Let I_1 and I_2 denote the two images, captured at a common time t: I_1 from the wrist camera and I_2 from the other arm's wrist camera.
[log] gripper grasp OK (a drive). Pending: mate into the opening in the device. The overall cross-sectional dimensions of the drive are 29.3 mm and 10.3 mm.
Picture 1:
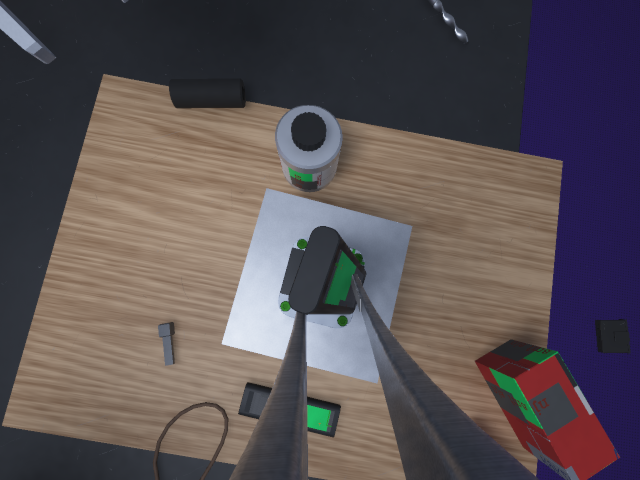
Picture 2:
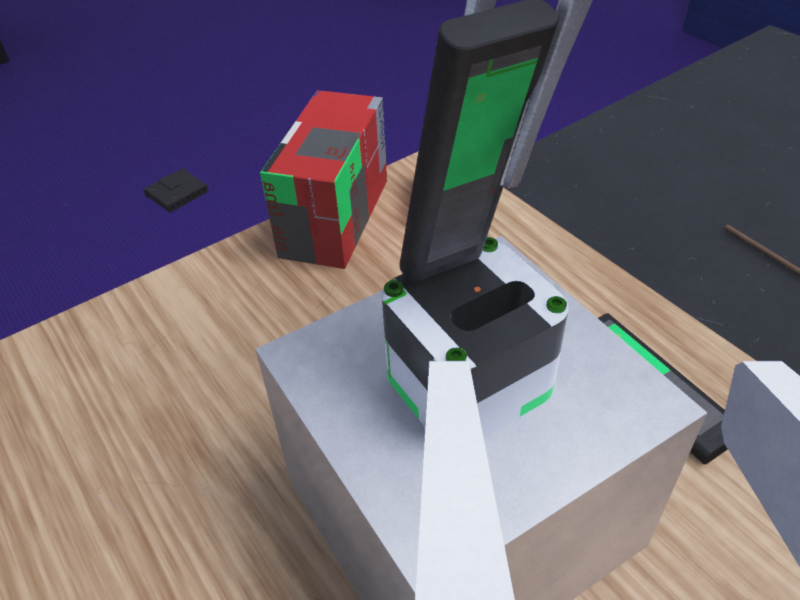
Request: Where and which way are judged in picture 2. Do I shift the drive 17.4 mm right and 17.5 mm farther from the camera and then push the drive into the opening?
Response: Not yet. That move goes the wrong way. Tilt the drive's rear end 9° left and 13° farther from the camera, pivoting on its tip. Turn it 5° counterclockwise, as seen from its rear end. Shift the drive 17.4 mm right and 17.5 mm closer to the camera. Then guide it straight in.
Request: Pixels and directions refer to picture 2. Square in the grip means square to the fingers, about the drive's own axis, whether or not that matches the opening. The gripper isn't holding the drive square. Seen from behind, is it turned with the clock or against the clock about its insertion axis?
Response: It's turned with the clock.
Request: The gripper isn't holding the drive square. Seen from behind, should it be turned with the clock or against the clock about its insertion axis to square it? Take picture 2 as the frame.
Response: It should be turned against the clock.
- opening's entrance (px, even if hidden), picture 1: (311, 284)
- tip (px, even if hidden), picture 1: (352, 289)
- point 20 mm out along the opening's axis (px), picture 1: (311, 284)
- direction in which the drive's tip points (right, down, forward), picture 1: [0.21, 0.20, 0.96]
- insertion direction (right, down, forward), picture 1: [-0.04, 0.12, 0.99]
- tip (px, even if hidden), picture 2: (440, 259)
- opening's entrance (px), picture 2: (492, 304)
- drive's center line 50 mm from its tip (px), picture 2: (467, 155)
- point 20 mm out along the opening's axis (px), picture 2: (496, 257)
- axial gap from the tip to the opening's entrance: 3.0 mm
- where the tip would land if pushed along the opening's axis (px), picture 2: (440, 265)
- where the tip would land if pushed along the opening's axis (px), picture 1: (351, 289)
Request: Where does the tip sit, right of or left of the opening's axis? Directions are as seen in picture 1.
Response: right
